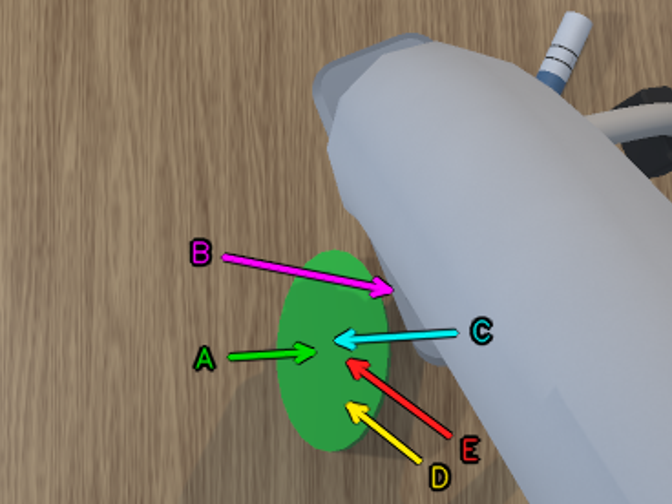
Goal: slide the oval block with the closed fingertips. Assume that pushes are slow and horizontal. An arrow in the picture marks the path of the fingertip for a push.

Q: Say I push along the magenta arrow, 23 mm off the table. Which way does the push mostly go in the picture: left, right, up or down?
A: right

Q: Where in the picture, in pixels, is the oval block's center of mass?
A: (335, 351)

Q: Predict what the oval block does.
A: It slides, and turns clockwise by about 45° (seen from above).
